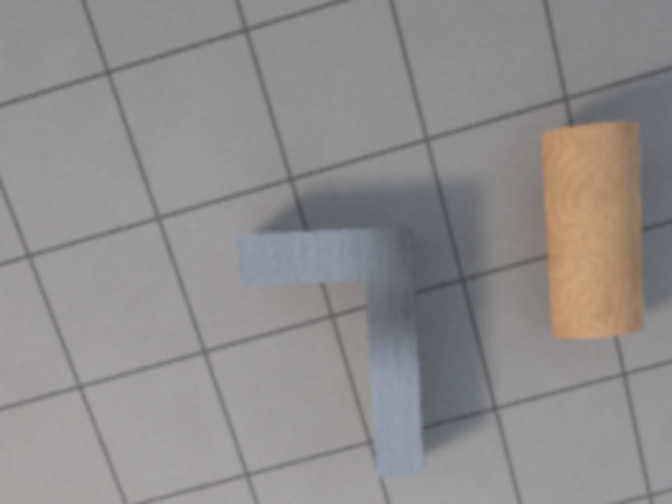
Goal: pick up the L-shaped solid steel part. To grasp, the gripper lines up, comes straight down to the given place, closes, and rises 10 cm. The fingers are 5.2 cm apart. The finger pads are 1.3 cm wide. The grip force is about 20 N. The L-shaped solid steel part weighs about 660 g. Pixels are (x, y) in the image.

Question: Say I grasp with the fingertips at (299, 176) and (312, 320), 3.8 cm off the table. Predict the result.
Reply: The fingers miss it, and close on air.
